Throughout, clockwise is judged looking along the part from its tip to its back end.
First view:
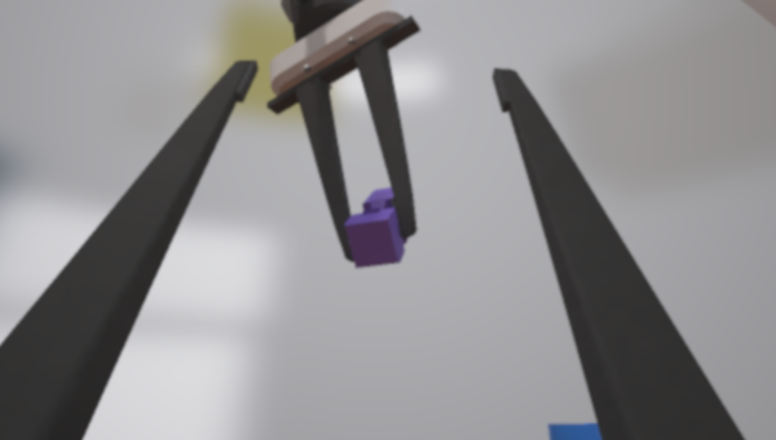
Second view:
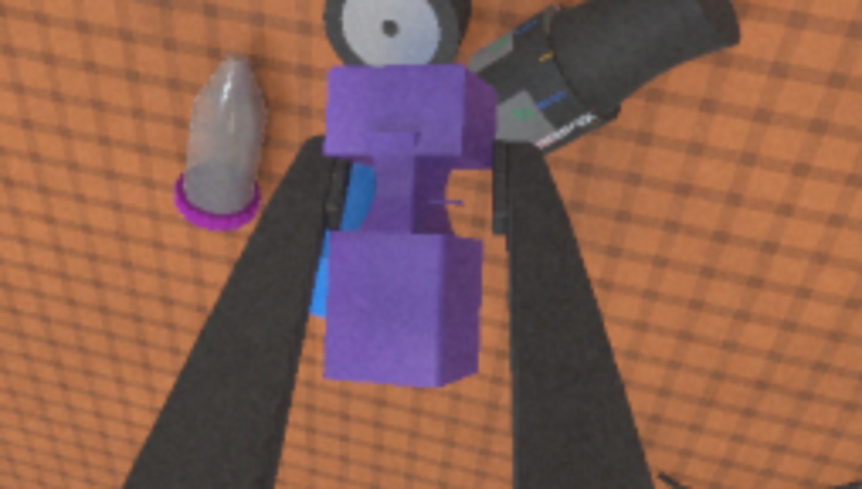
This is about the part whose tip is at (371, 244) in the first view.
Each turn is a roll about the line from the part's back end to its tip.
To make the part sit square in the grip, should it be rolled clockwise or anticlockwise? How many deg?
Anticlockwise, 15 deg
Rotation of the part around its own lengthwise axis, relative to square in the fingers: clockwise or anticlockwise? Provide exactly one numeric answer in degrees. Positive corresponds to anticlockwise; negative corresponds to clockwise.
-15
